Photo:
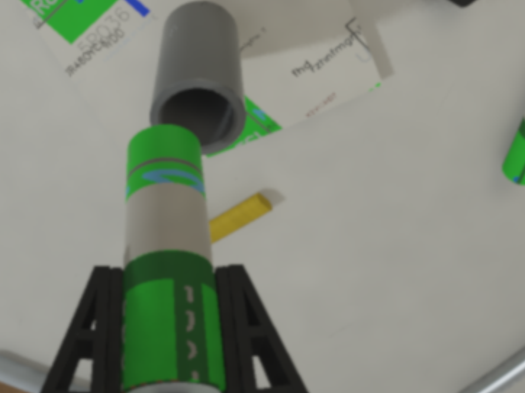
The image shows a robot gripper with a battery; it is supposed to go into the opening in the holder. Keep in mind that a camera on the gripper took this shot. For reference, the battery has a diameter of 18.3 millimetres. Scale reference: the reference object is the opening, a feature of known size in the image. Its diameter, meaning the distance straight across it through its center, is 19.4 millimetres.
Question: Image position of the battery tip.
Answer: (163, 150)
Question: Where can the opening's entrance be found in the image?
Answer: (197, 119)
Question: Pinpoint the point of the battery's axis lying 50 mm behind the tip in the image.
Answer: (170, 328)
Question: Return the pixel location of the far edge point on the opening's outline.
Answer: (195, 148)
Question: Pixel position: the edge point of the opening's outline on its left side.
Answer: (160, 117)
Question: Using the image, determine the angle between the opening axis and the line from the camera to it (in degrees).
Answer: 37 deg
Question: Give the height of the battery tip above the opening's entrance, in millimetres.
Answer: 10.5 mm
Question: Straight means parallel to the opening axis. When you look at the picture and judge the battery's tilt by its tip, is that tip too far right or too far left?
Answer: The tip is too far left.
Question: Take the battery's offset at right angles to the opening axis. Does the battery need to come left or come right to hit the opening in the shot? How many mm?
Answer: Right, 8.0 mm
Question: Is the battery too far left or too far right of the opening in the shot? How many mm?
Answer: Left, 8.0 mm
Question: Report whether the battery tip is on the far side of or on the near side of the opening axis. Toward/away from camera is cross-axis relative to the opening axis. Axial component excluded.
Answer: far side
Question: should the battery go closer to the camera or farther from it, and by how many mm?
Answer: closer to the camera, 2.4 mm
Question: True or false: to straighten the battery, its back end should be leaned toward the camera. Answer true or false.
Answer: true
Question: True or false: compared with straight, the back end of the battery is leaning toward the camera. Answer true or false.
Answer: false
